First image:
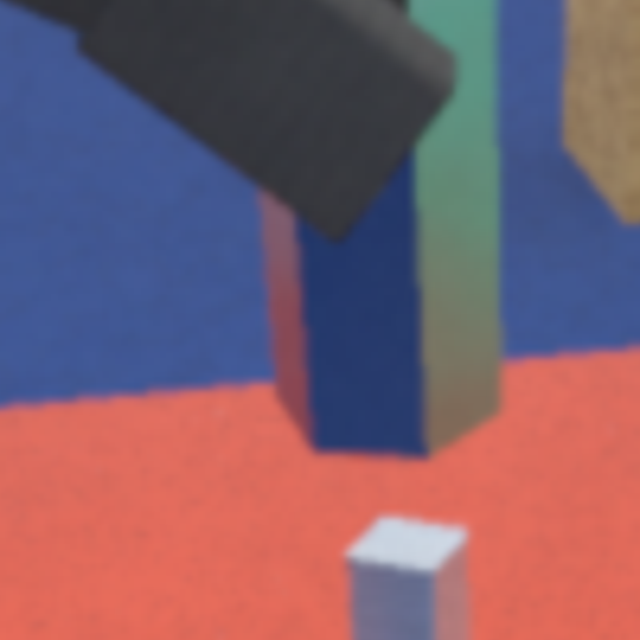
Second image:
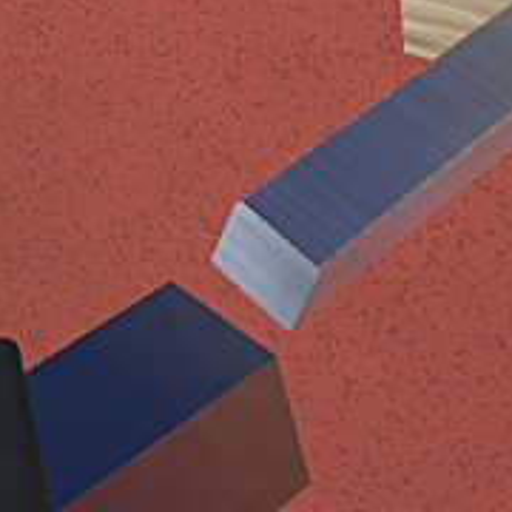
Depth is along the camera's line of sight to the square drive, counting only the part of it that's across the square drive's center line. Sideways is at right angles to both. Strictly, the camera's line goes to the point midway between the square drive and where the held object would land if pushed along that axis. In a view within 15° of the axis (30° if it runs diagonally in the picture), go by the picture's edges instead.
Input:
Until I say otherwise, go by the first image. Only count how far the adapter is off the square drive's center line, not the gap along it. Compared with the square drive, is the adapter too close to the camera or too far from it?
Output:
Too far

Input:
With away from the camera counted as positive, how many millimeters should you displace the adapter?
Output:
-7.4 mm

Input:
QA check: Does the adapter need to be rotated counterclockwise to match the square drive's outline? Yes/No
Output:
No

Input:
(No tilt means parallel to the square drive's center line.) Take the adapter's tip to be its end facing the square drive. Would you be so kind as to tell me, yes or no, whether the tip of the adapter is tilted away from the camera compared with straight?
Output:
Yes

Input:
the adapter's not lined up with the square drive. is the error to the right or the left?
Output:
to the left

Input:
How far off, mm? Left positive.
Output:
1.4 mm

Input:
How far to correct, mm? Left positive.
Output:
-1.4 mm
